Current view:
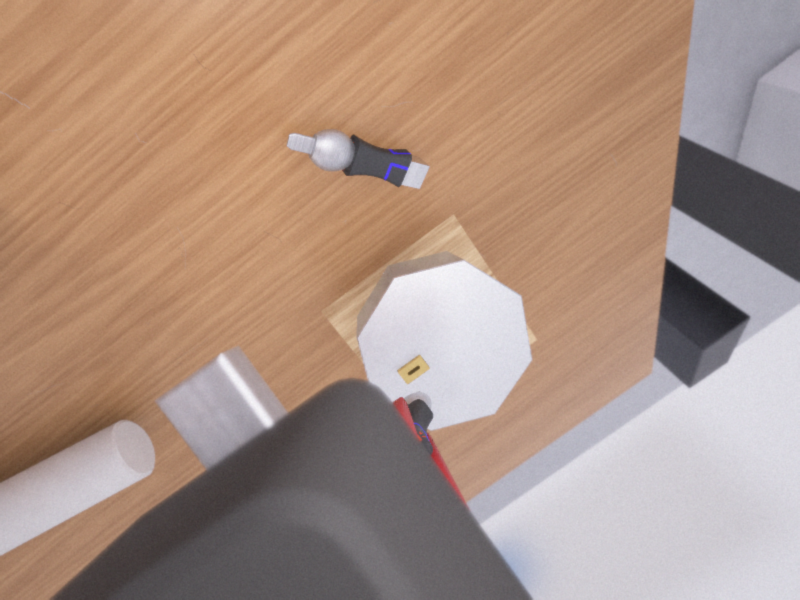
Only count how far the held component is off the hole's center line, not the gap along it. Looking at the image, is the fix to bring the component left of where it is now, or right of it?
The fix is to bring it right.
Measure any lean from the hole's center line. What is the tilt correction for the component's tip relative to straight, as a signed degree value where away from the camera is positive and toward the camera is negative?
-9°
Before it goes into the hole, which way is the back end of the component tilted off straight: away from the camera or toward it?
The back end is tilted 9° toward the camera.
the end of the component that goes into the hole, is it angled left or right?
right
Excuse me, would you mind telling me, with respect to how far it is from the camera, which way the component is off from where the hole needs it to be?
Too far from the camera
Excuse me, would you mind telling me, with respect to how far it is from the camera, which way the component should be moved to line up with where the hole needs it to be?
Nearer the camera
